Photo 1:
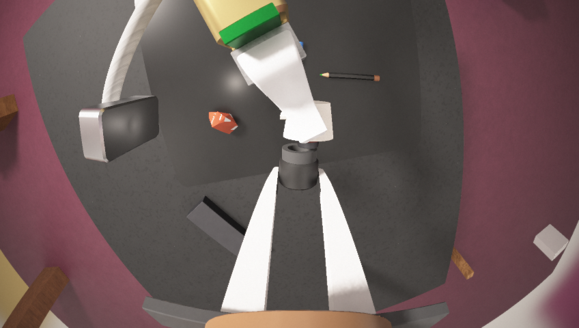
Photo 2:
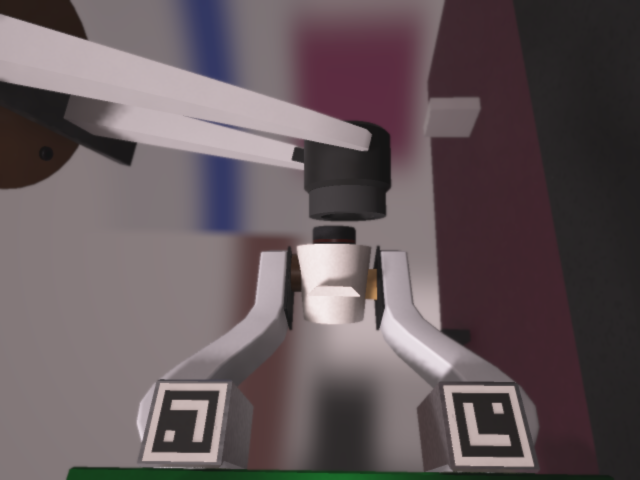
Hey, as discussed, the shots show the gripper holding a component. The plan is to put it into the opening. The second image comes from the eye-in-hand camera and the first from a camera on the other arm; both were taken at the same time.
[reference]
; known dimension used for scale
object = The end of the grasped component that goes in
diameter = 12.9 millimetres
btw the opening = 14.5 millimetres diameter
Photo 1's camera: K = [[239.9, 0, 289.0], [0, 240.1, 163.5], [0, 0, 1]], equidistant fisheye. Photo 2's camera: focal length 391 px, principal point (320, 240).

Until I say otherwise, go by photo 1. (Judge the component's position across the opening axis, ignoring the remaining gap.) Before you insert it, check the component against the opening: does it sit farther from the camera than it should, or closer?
Closer
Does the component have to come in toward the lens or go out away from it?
out
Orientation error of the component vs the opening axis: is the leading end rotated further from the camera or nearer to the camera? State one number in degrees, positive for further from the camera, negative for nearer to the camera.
+1
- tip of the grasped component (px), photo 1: (307, 145)
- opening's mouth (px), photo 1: (299, 147)
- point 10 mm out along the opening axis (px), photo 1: (300, 132)
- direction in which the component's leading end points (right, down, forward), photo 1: [-0.02, 0.93, 0.36]
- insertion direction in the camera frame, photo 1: [-0.03, 0.93, 0.35]
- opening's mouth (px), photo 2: (347, 216)
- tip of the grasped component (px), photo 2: (334, 227)
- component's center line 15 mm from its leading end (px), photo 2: (333, 278)
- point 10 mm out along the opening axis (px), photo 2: (347, 251)
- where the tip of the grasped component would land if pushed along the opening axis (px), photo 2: (334, 219)
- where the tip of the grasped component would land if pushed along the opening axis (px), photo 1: (307, 149)
